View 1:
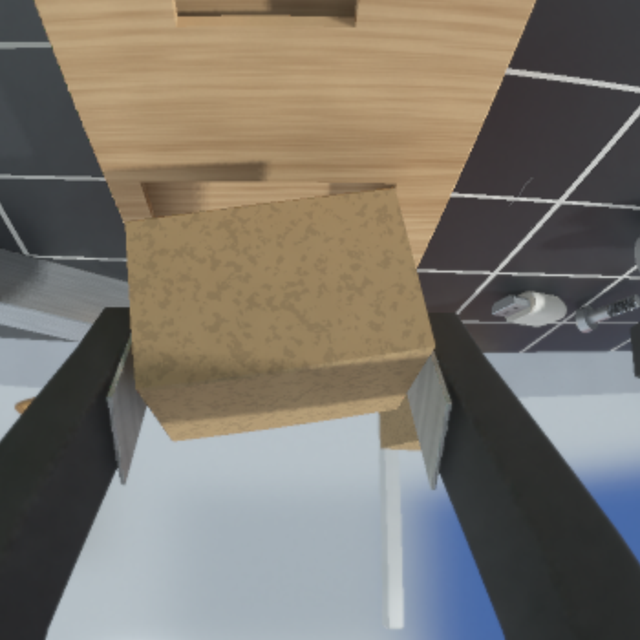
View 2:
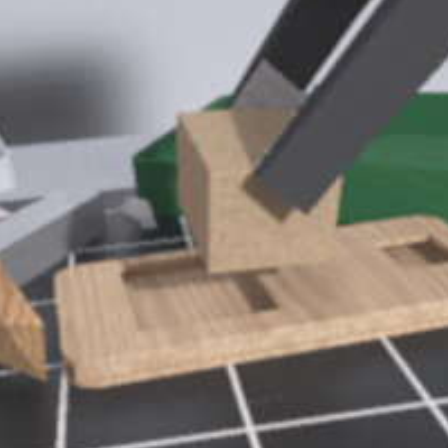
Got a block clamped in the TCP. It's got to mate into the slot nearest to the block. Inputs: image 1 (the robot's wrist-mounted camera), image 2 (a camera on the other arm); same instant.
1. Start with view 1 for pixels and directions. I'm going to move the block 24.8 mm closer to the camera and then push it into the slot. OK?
Not yet. That move goes the wrong way. Swing the block's tail end 8.6 degrees left and 3.5 degrees farther from the camera, pivoting on its leading end. Shift the block 24.8 mm farther from the camera. Then push it straight in.
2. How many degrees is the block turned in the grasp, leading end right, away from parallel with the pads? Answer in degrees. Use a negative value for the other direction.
-9.4
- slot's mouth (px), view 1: x=268, y=228
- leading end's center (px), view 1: x=263, y=252
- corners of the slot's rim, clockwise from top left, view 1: x=139, y=182, x=397, y=183, x=371, y=265, x=168, y=264
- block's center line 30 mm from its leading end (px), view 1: x=281, y=372
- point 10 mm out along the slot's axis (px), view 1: x=268, y=261
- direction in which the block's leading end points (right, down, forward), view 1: [-0.15, -0.88, 0.45]
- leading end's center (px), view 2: x=250, y=231
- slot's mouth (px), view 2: x=193, y=286
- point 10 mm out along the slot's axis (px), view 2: x=190, y=262
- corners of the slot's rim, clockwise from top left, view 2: x=117, y=266, x=238, y=249, x=280, y=308, x=137, y=332
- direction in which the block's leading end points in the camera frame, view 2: [-0.04, 0.76, 0.64]
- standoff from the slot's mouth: 18.4 mm
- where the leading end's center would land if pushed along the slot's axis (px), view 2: x=253, y=275
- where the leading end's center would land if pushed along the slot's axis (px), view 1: x=264, y=185
